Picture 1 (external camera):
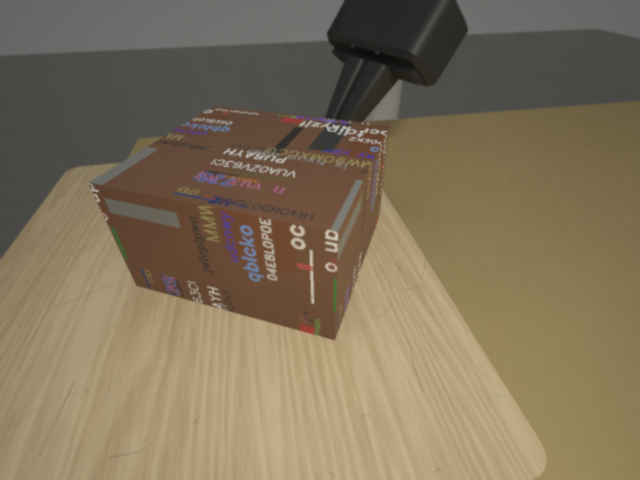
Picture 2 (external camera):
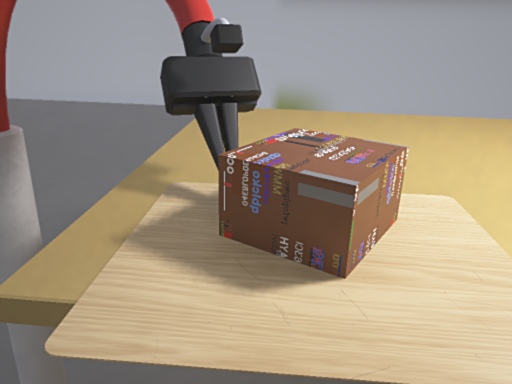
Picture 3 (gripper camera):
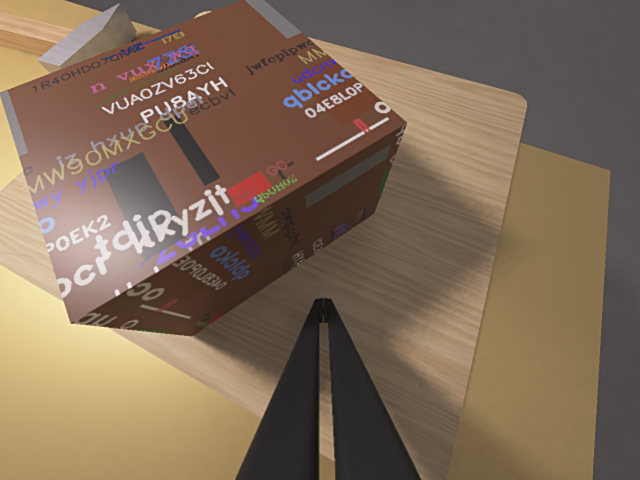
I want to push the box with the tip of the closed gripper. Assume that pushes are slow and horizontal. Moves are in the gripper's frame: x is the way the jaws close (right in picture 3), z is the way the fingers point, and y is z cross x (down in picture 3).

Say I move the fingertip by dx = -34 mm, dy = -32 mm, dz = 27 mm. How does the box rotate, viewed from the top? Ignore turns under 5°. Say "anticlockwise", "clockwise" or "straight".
straight

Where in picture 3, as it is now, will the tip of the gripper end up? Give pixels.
(274, 242)

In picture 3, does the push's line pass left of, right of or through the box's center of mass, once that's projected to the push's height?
Through it

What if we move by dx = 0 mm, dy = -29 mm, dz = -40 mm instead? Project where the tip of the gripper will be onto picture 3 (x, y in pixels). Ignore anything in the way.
(323, 291)

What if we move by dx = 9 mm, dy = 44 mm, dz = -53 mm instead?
(344, 437)
